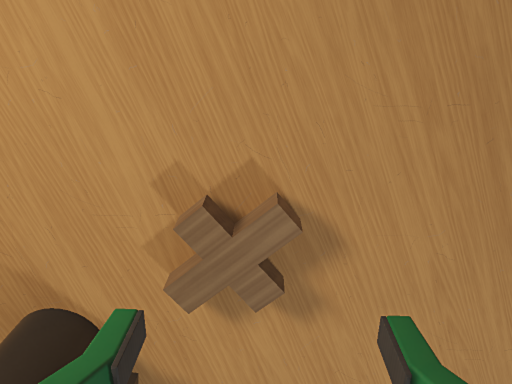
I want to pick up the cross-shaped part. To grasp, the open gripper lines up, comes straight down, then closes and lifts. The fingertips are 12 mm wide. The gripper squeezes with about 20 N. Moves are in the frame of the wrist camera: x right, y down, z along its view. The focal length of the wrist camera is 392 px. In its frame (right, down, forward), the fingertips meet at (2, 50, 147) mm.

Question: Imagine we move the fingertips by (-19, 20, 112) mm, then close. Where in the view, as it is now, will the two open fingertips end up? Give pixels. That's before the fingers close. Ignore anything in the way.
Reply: (164, 296) and (296, 299)

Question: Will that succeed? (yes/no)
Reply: no
